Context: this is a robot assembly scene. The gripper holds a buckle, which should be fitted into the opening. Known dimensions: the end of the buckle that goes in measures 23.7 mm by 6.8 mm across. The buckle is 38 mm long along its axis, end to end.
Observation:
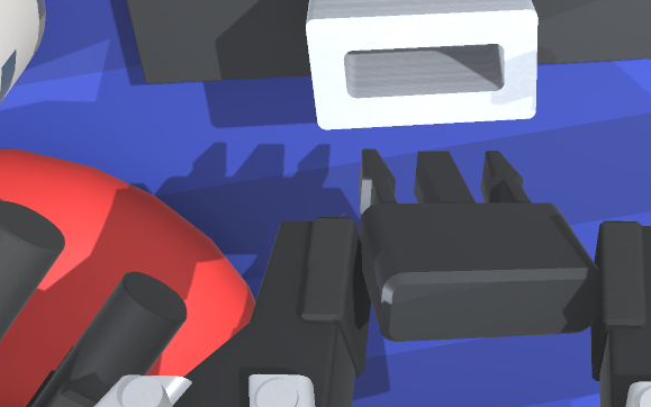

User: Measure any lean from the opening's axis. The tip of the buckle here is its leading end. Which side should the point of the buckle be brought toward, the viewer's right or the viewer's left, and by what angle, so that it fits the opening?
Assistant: The viewer's right, 9°
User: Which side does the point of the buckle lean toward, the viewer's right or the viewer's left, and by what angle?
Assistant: The viewer's left, 9°
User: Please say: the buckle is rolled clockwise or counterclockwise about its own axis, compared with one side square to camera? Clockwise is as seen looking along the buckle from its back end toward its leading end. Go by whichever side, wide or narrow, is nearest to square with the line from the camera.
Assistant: Clockwise
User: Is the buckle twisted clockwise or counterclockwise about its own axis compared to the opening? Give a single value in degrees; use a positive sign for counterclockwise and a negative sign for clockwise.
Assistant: -9
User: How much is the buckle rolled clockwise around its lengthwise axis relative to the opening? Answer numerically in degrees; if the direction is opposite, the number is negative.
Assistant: 9
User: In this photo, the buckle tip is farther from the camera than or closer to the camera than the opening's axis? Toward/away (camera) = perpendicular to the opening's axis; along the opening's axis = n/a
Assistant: Farther
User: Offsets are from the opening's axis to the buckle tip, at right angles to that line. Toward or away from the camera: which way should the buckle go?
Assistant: Toward the camera
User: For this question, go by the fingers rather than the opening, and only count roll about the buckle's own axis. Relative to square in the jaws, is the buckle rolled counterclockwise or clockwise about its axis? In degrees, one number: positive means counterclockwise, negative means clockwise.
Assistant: -8
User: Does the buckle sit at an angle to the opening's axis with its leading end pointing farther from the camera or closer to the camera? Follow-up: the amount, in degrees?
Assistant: 1 deg farther
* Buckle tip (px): x=430, y=170
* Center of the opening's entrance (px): x=425, y=71
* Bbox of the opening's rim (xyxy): [342, 43, 504, 98]
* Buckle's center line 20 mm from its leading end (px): x=461, y=236
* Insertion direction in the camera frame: [-0.11, -0.59, 0.80]
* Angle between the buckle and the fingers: 32 deg
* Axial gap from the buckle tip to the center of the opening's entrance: 1.2 cm
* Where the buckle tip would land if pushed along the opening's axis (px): x=426, y=135
